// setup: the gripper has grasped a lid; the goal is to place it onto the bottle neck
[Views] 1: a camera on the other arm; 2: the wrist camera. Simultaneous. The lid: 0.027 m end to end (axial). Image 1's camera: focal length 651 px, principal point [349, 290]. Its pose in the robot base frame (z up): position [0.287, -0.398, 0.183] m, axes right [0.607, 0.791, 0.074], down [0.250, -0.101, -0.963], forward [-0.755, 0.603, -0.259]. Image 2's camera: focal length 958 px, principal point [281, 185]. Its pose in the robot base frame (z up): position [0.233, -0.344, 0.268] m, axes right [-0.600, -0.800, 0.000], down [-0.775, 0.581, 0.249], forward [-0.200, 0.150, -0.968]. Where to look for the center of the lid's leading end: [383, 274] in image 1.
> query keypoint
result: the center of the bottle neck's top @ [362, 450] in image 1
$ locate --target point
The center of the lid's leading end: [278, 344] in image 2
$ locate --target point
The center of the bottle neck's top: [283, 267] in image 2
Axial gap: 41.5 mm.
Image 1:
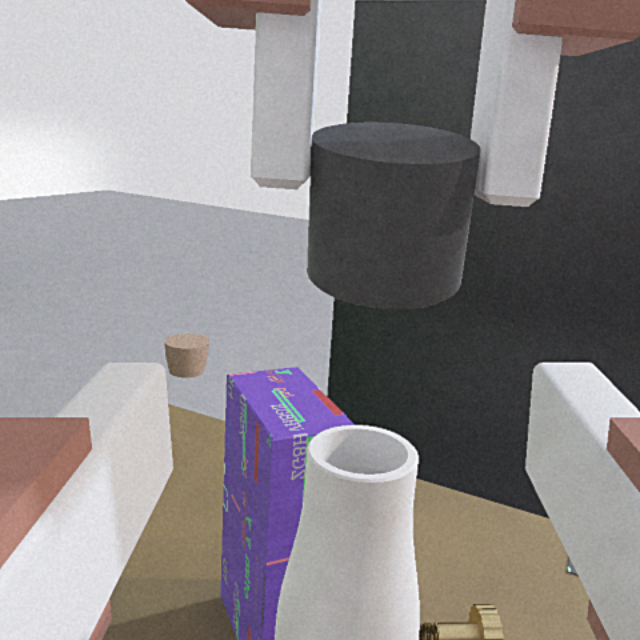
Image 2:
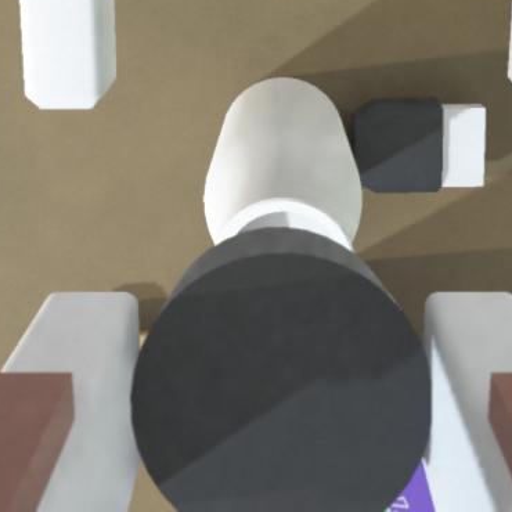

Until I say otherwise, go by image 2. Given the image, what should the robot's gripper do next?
Swing the lid's tail end 11.2° away from the camera, pivoting on its leading end. Shift the lid 0.7 mm right and 4.1 mm away from the camera. Then push it straight on.
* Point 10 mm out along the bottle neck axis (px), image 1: [366, 409]
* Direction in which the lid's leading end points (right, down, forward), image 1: [-0.06, 0.89, 0.44]
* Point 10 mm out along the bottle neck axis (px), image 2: [283, 288]
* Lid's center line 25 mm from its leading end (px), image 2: [282, 398]
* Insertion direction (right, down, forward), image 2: [0.00, -0.25, 0.97]
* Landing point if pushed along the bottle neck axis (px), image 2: [279, 245]
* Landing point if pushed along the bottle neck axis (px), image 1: [366, 459]

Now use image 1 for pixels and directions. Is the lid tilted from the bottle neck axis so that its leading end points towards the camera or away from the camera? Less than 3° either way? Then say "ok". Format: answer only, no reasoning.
Away

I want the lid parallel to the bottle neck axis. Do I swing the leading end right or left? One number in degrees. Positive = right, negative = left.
-0.1
